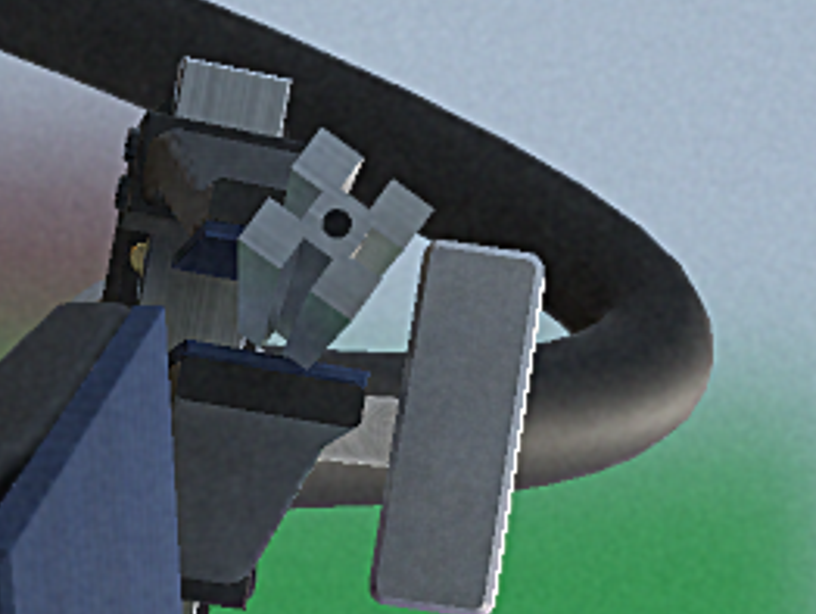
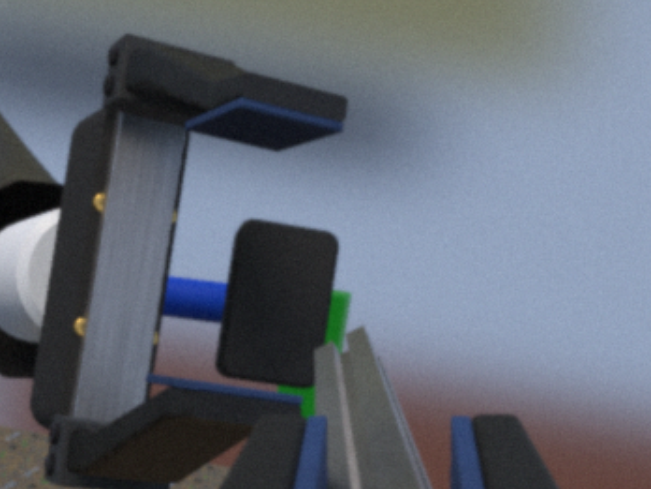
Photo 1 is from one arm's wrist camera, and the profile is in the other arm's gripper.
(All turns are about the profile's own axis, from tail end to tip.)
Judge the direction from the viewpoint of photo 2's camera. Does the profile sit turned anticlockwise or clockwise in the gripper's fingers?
Anticlockwise

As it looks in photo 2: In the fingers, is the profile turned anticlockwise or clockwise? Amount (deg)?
Anticlockwise, 26°

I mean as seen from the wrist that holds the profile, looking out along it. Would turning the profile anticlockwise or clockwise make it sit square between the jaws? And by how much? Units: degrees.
Clockwise, 26°

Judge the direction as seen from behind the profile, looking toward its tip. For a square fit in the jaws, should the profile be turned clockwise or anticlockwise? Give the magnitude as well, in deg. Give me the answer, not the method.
Clockwise, 26°
